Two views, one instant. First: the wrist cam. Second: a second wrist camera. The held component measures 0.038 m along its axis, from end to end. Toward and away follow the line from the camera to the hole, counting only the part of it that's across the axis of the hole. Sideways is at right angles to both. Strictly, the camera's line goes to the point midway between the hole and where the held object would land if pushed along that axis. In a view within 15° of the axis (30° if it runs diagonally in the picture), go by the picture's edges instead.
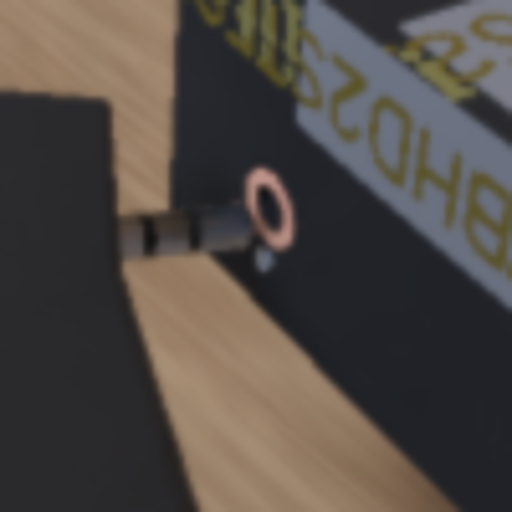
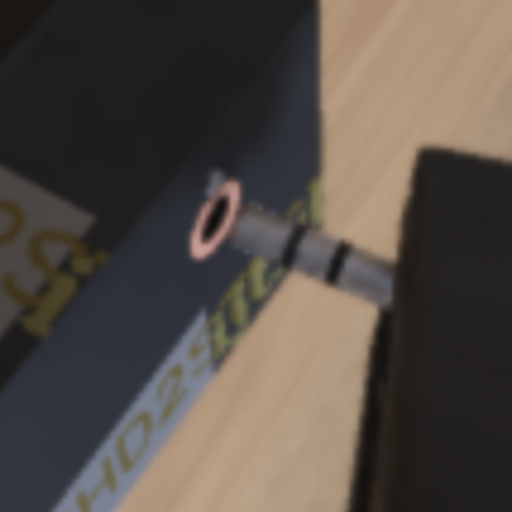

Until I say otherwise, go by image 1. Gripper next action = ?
Tilt the held component's rear end 11° down in the image and 2° towards the camera, pivoting on its leading end. Move the held component 0.6 mm up in the image and 0.7 mm towards the camera. Then guide it straight in.
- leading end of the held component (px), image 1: (246, 224)
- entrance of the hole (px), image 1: (270, 208)
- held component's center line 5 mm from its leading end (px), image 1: (183, 231)
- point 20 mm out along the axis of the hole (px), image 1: (23, 283)
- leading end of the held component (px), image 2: (236, 222)
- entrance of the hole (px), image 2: (215, 219)
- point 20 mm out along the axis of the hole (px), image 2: (450, 341)
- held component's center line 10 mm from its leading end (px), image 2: (362, 273)
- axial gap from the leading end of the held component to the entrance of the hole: 1.9 mm
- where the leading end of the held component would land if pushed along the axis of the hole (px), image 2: (215, 211)
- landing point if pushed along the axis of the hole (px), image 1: (268, 217)
